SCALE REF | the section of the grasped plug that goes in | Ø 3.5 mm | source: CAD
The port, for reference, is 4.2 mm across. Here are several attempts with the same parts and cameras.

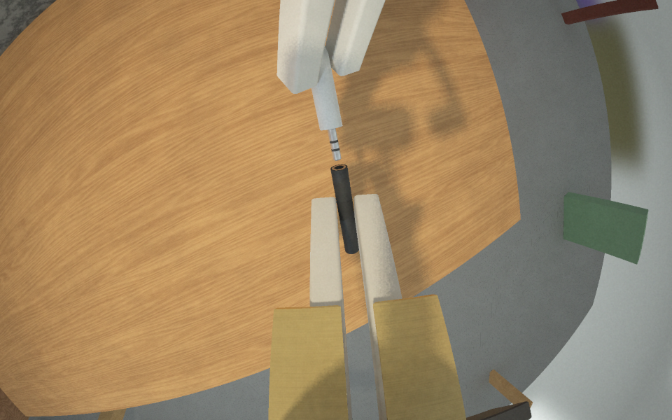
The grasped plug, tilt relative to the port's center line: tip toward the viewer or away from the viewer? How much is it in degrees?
6 degrees toward
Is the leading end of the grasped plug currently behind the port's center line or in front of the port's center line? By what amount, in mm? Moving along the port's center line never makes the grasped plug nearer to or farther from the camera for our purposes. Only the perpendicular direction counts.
0.0 mm
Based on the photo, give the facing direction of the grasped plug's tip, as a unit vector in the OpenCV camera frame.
[0.19, 0.89, 0.41]

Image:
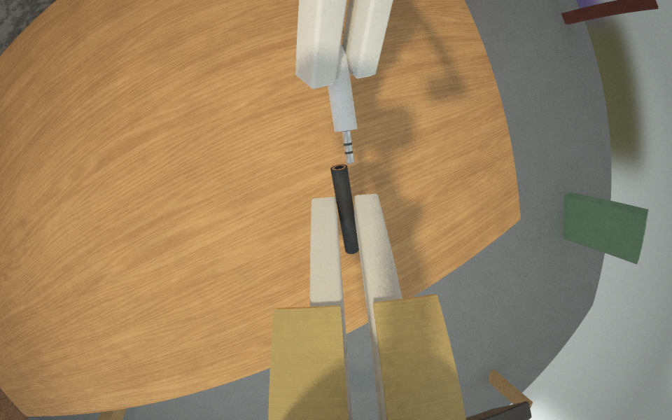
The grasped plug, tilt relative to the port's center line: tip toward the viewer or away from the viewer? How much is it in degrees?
11 degrees toward
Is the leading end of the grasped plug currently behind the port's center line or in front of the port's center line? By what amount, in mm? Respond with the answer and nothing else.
1.8 mm in front
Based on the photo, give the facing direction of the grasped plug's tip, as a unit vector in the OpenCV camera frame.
[0.14, 0.93, 0.33]

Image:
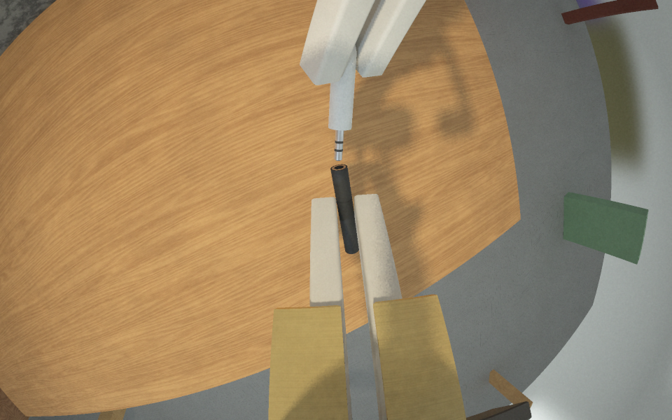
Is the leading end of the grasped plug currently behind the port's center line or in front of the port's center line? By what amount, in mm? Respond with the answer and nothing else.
0.0 mm
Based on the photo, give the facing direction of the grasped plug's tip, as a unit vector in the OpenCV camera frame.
[-0.05, 0.86, 0.50]

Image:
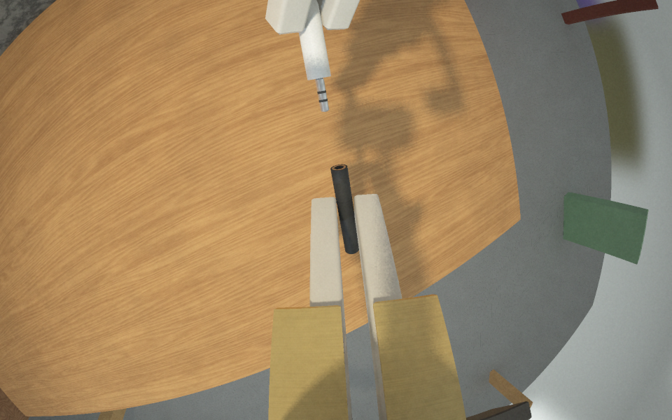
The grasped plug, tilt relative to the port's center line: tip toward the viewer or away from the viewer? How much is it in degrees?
0 degrees
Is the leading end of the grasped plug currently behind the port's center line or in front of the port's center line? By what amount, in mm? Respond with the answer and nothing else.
2.5 mm behind
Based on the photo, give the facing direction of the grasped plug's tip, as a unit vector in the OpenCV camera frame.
[0.16, 0.85, 0.50]

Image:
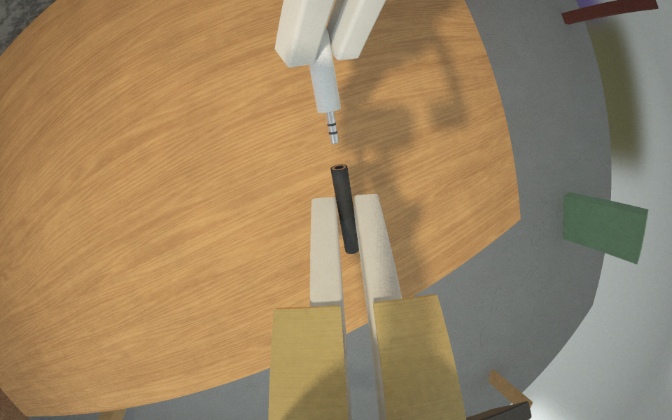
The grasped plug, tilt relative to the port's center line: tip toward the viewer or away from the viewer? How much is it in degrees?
0 degrees
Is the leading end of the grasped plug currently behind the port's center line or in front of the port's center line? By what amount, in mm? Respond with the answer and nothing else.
0.0 mm
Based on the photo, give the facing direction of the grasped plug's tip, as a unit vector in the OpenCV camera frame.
[0.16, 0.85, 0.50]

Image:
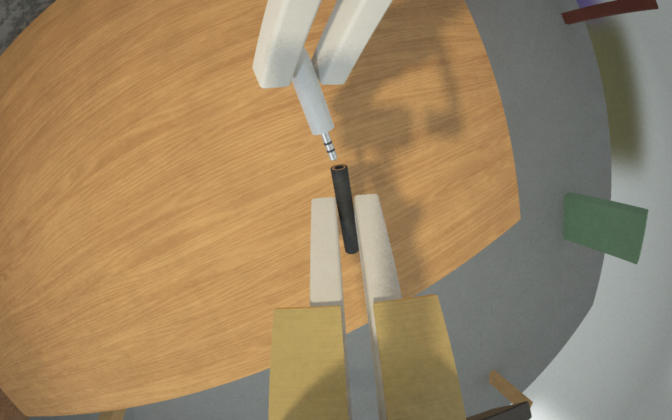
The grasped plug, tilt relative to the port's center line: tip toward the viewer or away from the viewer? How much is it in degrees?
6 degrees away
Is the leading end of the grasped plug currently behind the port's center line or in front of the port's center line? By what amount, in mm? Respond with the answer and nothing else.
0.5 mm behind
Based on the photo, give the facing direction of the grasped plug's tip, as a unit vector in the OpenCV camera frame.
[0.30, 0.76, 0.57]
